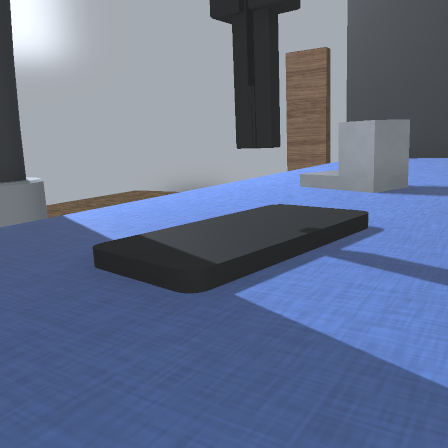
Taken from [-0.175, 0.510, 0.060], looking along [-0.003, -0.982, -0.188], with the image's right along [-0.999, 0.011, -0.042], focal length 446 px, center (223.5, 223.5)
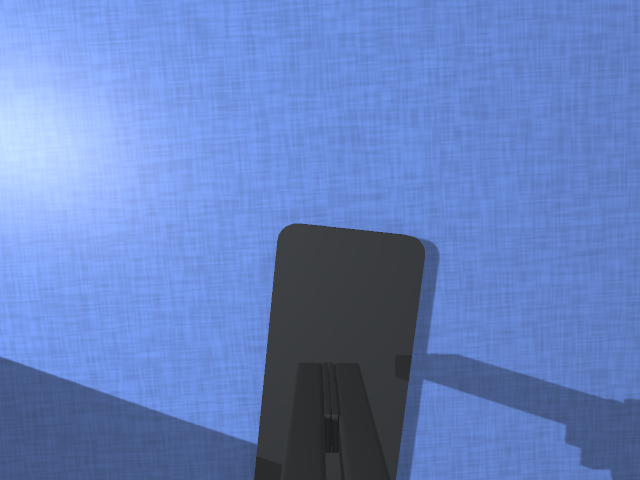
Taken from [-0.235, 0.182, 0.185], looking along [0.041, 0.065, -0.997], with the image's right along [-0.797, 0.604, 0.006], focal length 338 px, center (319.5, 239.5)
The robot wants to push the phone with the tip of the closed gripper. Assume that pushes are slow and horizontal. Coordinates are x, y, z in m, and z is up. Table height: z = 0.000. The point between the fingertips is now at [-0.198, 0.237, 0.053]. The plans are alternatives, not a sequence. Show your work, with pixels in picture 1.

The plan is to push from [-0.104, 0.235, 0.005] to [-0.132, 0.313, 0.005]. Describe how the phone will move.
Center of mass: [247, 235]
Path: [109, 231] to [129, 264]
Looking along the push, its line passes 0.072 m right of the center of mass.
Pushing on the right turns it counterclockwise.
Answer: It slides, and turns counterclockwise by about 25° (seen from above).

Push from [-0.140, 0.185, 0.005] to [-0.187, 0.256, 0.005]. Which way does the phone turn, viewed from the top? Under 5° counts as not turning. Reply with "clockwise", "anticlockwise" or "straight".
Center of mass: [247, 235]
Path: [175, 216] to [244, 233]
The line of the push goes through the center of mass.
That leaves almost no lever to turn it.
Answer: straight

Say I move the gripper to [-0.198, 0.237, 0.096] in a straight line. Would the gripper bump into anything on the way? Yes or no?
Path of the gripper's tip: [258, 148] to [256, 75]
Height above the table: 0.053 m to 0.096 m
Nothing is in the way.
Answer: No

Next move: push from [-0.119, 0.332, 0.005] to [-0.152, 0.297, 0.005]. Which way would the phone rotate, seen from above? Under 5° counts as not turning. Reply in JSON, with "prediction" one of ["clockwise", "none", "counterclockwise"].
Center of mass: [247, 235]
Path: [90, 280] to [177, 255]
Looking along the push, its line passes 0.001 m left of the center of mass.
That leaves almost no lever to turn it.
Answer: {"prediction": "none"}

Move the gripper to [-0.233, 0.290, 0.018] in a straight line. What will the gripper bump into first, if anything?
Path of the gripper's tip: [258, 148] to [337, 218]
Height above the table: 0.053 m to 0.018 m
Nothing is in the way.
Answer: Nothing
